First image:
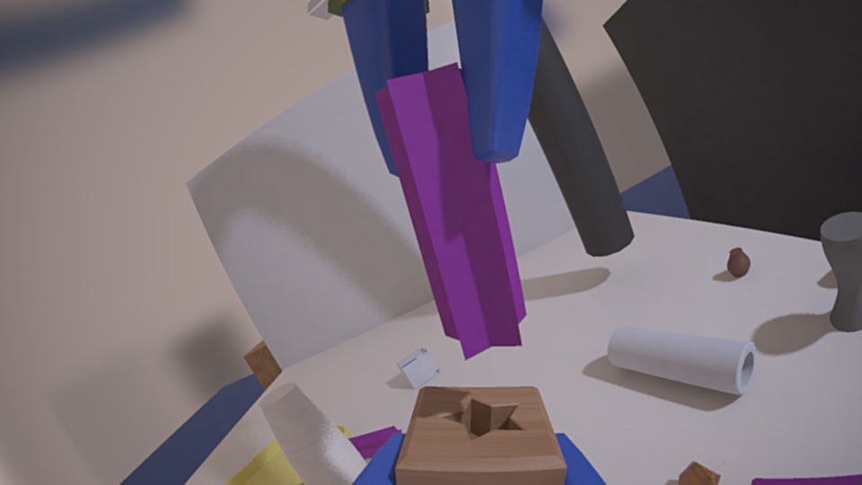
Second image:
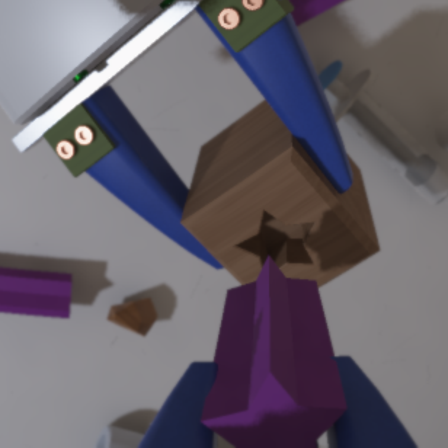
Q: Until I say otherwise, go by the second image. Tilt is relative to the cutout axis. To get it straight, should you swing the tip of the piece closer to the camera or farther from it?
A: closer

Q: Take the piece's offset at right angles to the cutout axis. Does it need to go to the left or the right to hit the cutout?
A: right

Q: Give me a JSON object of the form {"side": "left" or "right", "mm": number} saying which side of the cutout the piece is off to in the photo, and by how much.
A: {"side": "left", "mm": 1}

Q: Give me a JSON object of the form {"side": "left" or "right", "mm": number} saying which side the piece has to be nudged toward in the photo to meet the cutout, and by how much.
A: {"side": "right", "mm": 1}

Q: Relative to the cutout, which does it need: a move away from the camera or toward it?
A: away

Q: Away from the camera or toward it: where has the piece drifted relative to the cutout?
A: Toward it

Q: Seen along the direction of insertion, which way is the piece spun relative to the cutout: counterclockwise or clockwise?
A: It's spun clockwise.

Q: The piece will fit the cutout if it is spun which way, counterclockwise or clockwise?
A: counterclockwise

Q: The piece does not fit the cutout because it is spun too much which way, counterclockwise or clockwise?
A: clockwise
